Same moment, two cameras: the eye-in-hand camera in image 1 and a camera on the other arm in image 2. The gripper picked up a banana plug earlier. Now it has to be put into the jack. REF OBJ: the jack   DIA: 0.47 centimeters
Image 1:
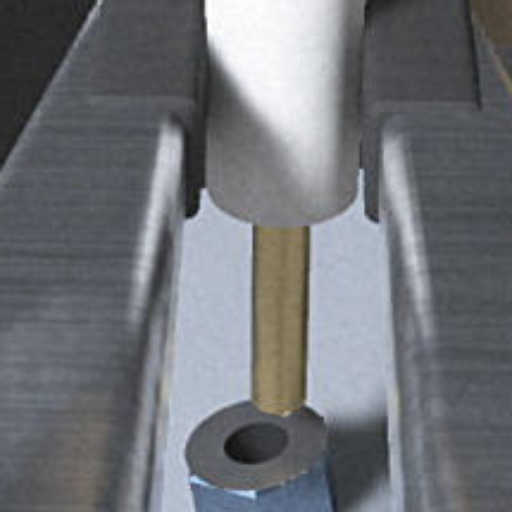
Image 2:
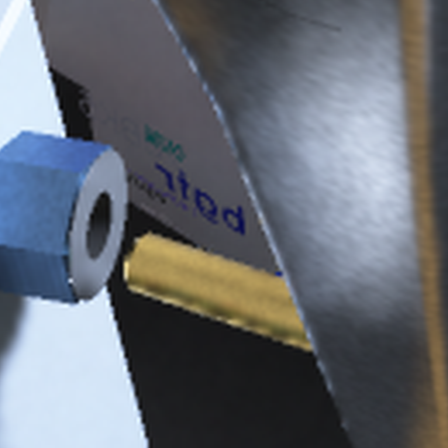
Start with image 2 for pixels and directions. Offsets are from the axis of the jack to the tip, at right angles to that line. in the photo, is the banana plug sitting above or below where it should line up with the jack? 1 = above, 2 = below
2
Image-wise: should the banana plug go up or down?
Up
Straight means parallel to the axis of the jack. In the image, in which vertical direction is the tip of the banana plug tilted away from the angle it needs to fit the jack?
Up
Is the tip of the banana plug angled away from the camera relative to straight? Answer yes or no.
yes
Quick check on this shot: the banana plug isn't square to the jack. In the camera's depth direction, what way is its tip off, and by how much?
Away from the camera, 5°
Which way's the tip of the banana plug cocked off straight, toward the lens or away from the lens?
Away
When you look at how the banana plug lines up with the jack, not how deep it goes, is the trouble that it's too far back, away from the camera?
No
